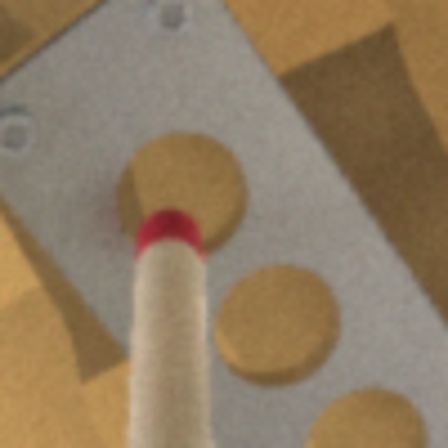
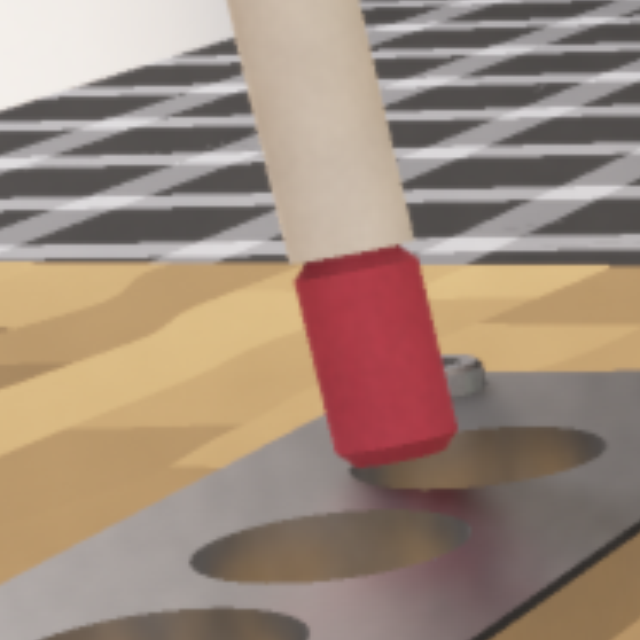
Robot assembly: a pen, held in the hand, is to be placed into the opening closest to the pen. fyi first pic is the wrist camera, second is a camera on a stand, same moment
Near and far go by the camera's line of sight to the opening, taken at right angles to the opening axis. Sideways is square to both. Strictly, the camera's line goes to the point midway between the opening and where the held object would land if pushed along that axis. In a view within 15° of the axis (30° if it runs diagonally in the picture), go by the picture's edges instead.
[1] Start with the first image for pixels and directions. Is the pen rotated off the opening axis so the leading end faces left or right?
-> right
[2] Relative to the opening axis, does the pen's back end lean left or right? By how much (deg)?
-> left, 9°
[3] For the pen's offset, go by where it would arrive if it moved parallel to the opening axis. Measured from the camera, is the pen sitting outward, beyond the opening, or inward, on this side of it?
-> Outward
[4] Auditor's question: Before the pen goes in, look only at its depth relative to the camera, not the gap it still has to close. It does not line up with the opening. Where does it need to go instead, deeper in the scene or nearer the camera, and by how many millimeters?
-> Nearer the camera, 3.0 mm
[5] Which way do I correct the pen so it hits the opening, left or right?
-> right
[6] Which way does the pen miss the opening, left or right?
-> left
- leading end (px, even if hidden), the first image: [169, 237]
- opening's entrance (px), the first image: [182, 198]
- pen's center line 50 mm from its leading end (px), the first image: [169, 408]
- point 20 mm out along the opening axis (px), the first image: [215, 251]
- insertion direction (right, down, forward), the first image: [-0.17, -0.43, 0.89]
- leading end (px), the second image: [400, 458]
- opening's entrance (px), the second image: [479, 457]
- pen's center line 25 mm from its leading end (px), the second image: [298, 24]
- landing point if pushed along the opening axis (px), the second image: [402, 467]
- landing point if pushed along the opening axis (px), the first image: [168, 235]
